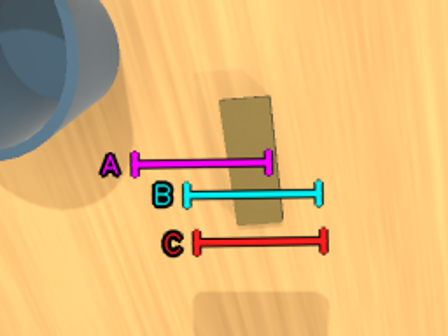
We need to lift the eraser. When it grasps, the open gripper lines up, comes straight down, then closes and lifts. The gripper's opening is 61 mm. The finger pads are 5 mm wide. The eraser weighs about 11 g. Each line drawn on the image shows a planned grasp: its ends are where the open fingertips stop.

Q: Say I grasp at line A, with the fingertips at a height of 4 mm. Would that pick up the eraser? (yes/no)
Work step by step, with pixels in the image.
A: Open fingertips: (134, 164) and (268, 162)
Way in: a finger hits the eraser at (275, 160).
Answer: no
